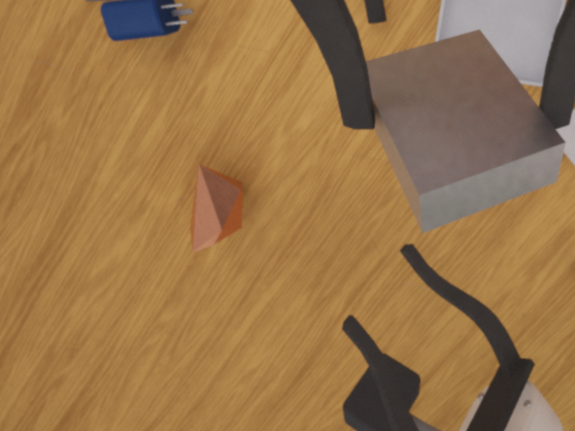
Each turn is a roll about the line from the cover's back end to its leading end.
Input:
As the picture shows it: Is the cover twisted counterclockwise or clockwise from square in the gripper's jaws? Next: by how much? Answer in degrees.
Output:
counterclockwise, 24 degrees
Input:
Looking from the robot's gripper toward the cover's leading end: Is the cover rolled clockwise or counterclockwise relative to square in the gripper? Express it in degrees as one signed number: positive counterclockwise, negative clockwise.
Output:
24
